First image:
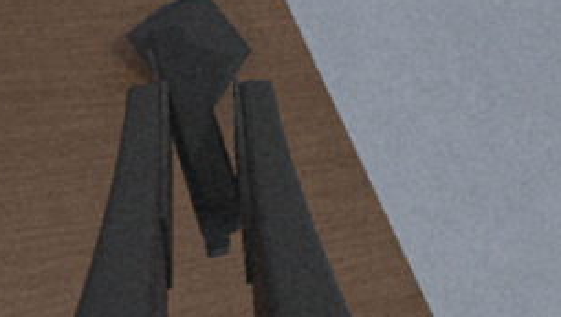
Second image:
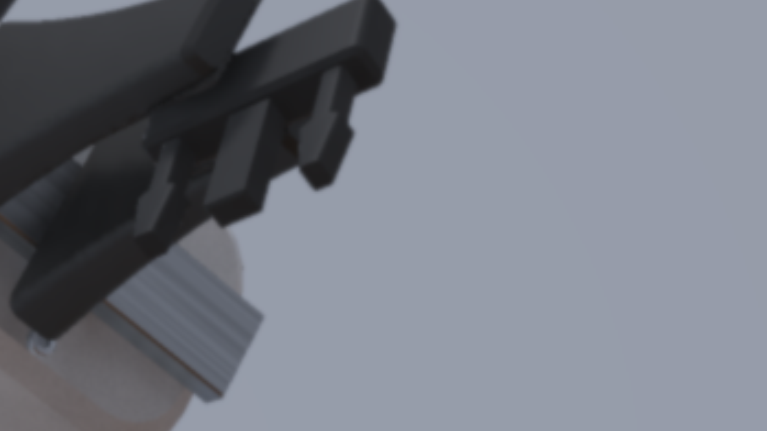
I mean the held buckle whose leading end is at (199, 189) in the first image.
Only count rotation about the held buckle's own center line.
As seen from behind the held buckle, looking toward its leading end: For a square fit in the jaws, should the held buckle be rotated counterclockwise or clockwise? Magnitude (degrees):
Clockwise, 13°

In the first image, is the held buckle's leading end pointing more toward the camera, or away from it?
Away

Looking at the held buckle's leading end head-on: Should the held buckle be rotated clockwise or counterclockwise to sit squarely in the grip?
Counterclockwise

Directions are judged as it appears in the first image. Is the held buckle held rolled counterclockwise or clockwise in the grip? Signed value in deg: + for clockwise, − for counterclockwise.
-13
